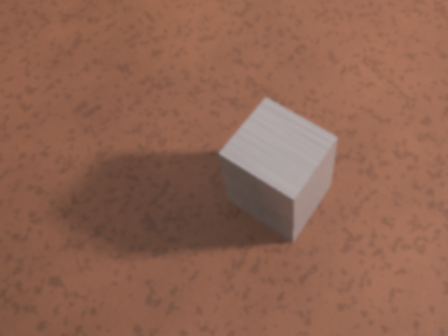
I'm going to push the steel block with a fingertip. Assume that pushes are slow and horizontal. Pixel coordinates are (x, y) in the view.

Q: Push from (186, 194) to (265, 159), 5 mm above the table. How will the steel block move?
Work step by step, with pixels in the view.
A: In the view, it goes mostly right.
The center of mass is at (279, 171). Projected to the push's height, it's at (280, 187).
The push's line passes above the center of mass.
Pushing right, above the center of mass, turns it clockwise.
Answer: It slides, and turns clockwise by about 35° (seen from above).
